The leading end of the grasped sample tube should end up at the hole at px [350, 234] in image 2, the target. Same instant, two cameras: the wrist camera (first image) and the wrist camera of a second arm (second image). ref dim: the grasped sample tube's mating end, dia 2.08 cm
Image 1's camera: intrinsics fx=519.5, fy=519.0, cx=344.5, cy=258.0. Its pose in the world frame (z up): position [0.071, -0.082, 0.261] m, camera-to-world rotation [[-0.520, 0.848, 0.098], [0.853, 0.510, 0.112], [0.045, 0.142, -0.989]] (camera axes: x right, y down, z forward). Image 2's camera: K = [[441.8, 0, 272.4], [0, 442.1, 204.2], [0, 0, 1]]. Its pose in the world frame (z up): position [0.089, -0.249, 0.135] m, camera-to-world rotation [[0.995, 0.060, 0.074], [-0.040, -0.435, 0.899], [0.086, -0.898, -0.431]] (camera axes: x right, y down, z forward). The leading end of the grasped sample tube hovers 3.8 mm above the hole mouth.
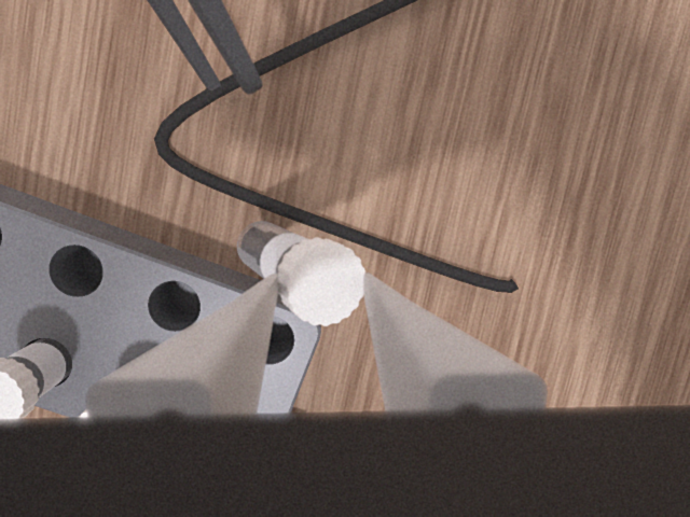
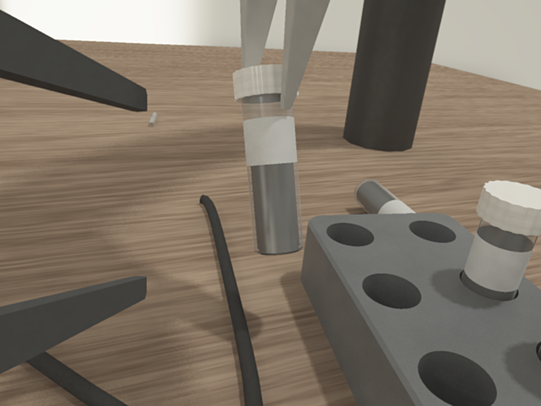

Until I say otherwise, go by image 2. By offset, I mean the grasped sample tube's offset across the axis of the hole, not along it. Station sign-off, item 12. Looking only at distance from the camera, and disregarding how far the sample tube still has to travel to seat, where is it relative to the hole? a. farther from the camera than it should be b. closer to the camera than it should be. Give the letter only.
b
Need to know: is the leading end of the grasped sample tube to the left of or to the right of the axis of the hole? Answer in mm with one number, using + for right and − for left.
-30.1
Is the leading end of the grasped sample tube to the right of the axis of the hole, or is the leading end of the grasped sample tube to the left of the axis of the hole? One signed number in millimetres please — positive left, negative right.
30.1
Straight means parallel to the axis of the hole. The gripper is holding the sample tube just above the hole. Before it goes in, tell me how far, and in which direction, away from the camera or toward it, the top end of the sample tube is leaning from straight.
19 degrees, away from the camera
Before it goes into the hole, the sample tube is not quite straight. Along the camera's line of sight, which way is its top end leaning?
Away from the camera
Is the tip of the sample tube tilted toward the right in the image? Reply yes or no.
yes
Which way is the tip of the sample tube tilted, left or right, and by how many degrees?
Right, 12 degrees
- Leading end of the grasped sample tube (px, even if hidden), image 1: (260, 244)
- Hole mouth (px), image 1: (269, 340)
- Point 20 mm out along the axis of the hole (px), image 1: (264, 354)
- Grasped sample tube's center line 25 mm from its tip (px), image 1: (278, 255)
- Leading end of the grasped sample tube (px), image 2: (278, 250)
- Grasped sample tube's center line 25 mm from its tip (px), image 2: (274, 191)
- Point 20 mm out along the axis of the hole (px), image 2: (357, 196)
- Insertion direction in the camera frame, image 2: [-0.09, 0.90, 0.43]
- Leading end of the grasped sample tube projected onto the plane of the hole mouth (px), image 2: (278, 258)
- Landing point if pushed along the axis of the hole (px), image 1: (261, 243)
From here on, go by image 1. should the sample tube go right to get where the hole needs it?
yes
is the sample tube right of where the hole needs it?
no
